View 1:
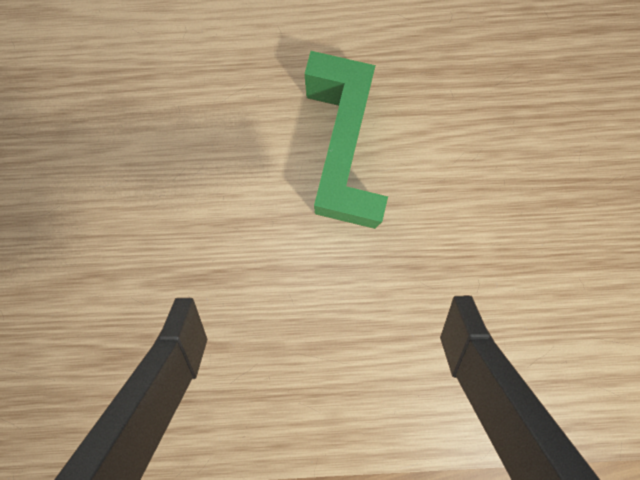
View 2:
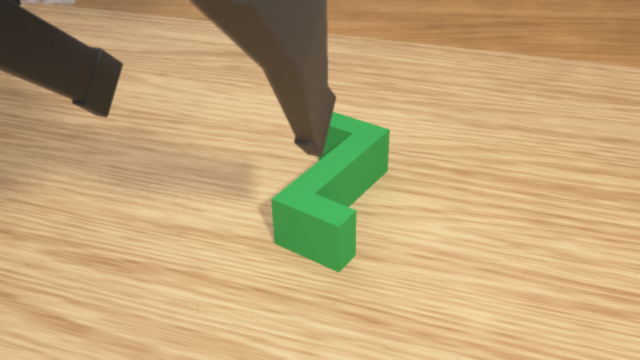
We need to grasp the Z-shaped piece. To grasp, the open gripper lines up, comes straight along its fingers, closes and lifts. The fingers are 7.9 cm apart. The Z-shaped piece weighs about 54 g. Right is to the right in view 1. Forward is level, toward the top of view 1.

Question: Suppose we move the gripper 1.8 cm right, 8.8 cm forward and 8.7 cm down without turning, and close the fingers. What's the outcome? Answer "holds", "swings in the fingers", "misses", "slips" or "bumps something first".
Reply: holds

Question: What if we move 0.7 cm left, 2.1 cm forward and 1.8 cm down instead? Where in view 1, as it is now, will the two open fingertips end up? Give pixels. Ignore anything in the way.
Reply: (202, 259) and (409, 257)

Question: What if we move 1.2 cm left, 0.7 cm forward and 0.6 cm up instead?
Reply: (156, 299) and (412, 297)

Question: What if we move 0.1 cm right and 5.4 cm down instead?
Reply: (241, 306) and (407, 304)

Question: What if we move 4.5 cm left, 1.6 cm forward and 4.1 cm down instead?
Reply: (134, 271) and (311, 269)
